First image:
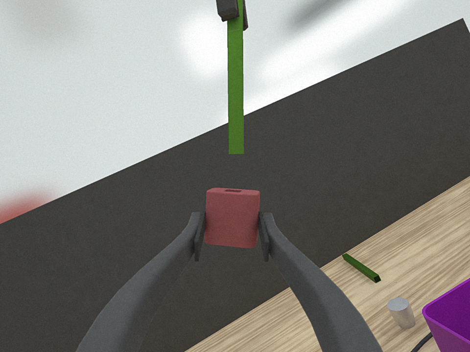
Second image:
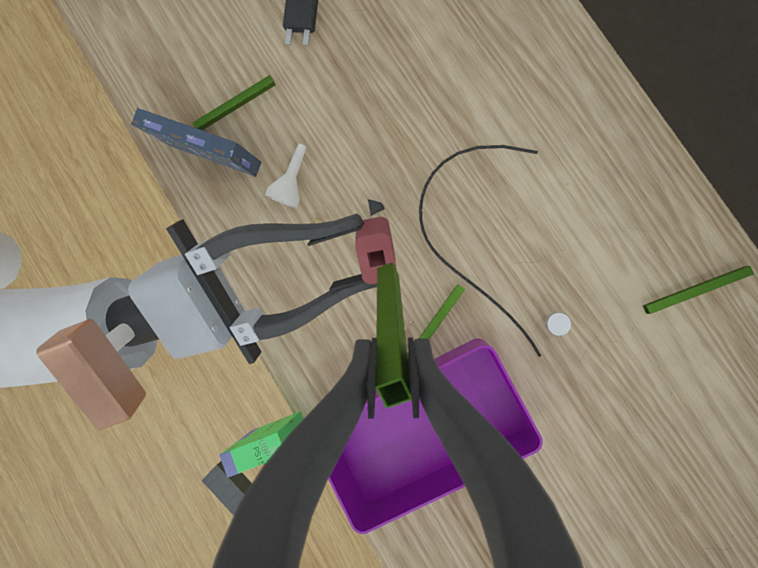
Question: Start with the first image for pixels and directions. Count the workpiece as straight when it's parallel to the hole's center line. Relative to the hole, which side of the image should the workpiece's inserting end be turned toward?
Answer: Left

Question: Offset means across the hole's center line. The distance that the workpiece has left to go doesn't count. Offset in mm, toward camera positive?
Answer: -7 mm
